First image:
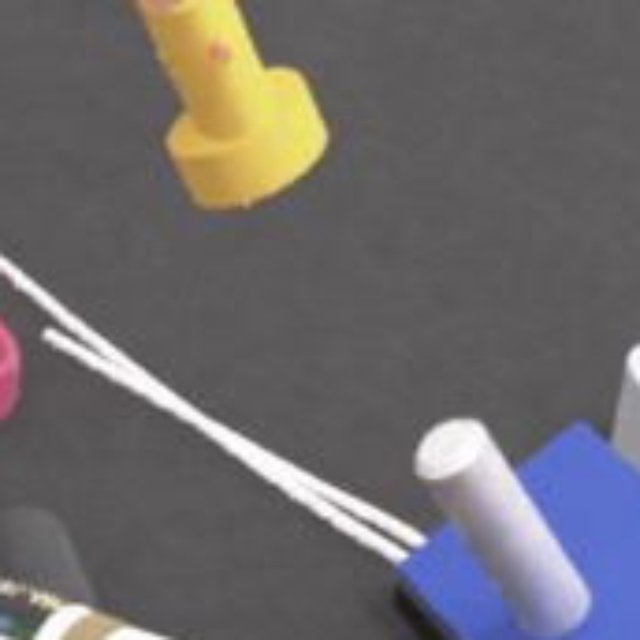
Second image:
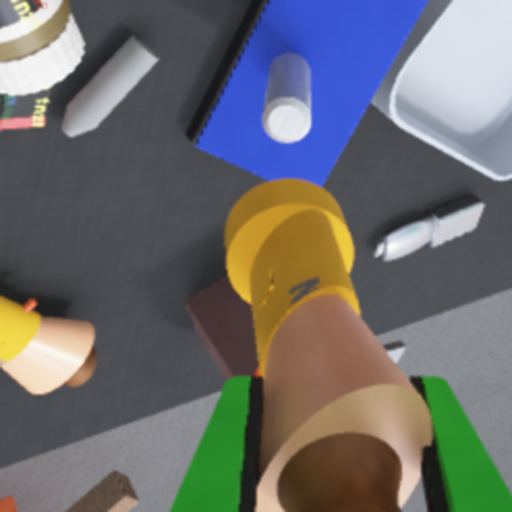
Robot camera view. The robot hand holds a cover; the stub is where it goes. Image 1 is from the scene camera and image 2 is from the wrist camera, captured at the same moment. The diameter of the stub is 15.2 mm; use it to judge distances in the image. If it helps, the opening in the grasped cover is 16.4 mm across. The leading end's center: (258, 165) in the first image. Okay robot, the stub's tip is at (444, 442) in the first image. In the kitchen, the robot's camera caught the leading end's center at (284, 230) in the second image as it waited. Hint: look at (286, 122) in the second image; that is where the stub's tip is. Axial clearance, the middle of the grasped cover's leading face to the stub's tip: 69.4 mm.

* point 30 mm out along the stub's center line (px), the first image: (370, 330)
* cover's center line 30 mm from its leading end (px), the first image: (189, 14)
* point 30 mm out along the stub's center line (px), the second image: (284, 163)
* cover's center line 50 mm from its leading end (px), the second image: (323, 407)
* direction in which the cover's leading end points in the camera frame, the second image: [-0.15, -0.34, 0.93]
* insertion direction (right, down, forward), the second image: [0.00, -0.30, 0.95]
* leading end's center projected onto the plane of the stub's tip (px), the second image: (289, 115)
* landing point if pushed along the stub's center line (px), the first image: (438, 437)

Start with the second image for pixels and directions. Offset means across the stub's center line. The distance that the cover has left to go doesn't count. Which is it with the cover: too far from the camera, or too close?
Too close to the camera, 2.4 mm.

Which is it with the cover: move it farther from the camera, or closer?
Move it farther from the camera, 2.4 mm.

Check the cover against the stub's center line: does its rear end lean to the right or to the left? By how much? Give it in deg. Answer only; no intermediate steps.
right, 8 degrees

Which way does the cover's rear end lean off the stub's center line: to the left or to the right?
right

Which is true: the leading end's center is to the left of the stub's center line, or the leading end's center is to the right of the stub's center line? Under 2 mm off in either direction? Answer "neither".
neither

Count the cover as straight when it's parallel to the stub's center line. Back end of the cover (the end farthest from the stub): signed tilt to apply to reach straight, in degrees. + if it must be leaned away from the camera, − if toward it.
-2°

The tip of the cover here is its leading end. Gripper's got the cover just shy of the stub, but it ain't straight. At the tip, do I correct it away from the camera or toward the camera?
Away

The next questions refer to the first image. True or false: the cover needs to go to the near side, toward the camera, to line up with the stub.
True

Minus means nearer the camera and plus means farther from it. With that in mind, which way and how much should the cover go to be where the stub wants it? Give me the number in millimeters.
-2.5 mm
